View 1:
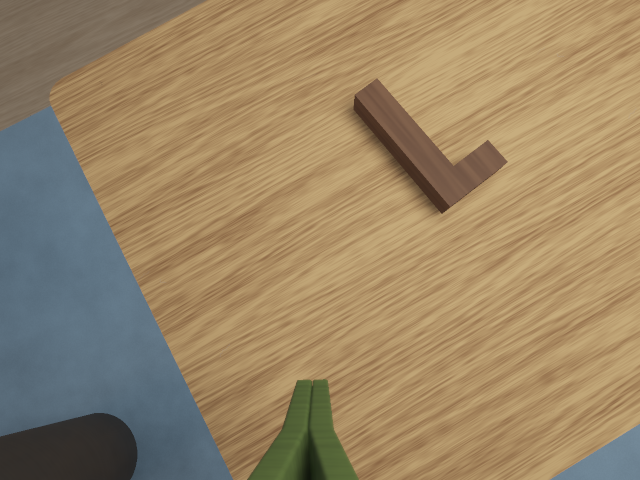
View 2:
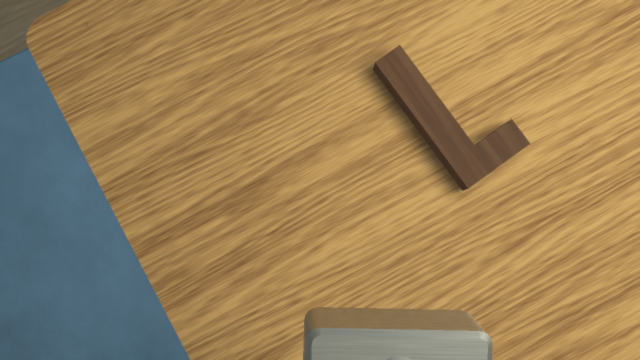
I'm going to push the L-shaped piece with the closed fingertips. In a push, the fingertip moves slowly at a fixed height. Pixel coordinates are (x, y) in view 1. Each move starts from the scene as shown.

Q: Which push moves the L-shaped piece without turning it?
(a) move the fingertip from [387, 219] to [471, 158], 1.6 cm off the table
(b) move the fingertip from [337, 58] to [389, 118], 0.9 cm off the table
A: (b)

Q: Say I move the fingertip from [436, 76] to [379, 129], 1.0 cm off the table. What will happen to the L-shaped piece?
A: It slides, and turns counterclockwise by about 30° (seen from above).

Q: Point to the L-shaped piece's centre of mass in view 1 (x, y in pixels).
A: [424, 151]

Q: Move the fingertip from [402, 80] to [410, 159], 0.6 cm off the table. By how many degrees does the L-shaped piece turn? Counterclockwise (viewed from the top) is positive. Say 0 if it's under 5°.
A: 40

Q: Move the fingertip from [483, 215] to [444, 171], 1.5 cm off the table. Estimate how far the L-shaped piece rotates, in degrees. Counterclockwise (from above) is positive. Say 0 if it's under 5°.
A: 0

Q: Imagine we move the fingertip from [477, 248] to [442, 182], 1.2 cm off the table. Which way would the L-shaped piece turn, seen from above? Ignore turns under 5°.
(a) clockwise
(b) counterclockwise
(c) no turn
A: c

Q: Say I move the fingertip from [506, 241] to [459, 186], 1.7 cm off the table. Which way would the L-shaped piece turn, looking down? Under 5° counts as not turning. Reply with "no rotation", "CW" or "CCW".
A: no rotation

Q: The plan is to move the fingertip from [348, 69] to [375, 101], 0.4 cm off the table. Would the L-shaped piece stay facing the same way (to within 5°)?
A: Yes

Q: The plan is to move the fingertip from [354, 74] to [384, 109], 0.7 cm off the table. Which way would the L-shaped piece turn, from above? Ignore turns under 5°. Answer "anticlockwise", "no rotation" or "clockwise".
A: no rotation

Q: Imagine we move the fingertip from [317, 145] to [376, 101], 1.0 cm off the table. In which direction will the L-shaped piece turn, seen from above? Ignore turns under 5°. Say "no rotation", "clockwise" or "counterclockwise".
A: clockwise
